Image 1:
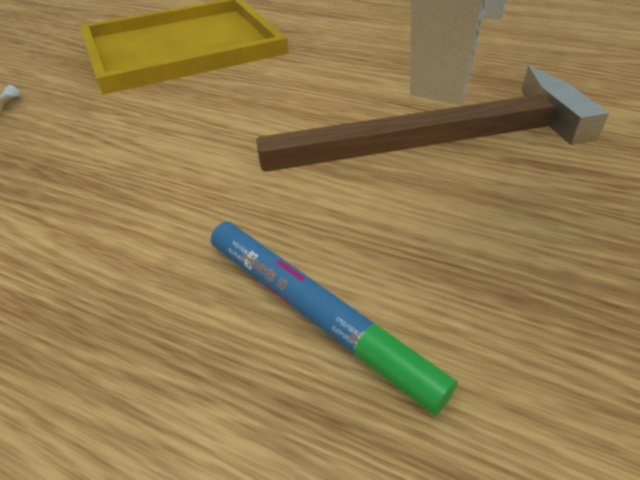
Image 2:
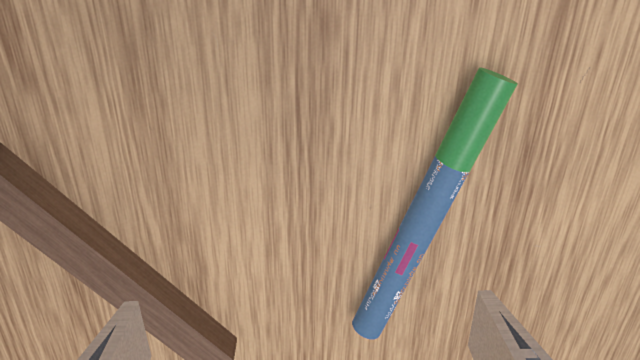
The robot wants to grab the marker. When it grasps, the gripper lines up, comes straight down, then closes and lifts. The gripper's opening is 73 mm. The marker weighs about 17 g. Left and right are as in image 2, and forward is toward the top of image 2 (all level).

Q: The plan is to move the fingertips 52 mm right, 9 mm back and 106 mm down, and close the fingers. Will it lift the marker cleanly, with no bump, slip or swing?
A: Yes.

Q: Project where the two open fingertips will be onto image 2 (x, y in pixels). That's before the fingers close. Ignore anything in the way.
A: (343, 158) and (509, 155)
